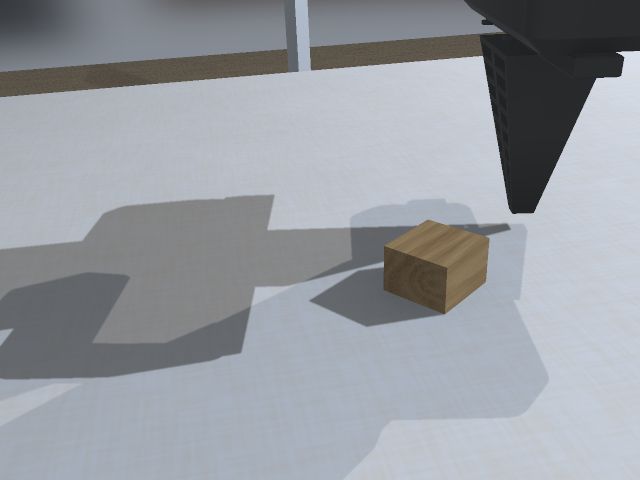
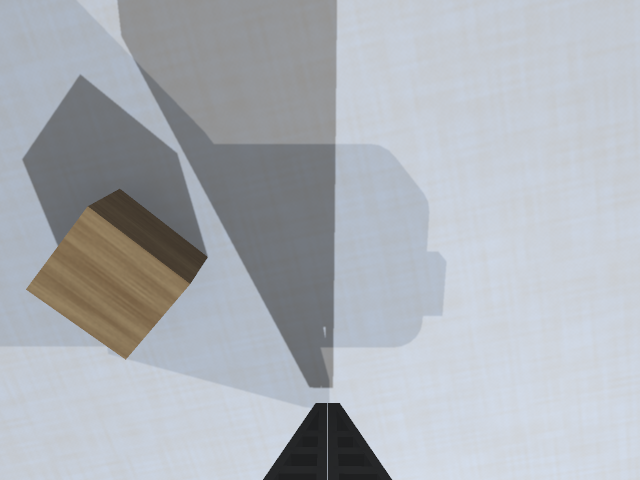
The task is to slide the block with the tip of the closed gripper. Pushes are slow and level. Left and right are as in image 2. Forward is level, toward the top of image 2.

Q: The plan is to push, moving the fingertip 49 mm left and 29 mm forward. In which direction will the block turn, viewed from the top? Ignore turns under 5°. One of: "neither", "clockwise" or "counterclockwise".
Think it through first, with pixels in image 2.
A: The push goes from (327, 417) to (124, 311).
In image 2, it goes mostly left.
The center of mass is at (122, 272). Projected to the push's height, it's at (126, 268).
The push's line passes below the center of mass.
Pushing left, below the center of mass, turns it clockwise.
Answer: clockwise

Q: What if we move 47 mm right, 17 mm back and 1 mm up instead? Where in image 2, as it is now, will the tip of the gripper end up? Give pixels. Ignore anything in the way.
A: (503, 474)

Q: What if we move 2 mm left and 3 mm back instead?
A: (320, 427)
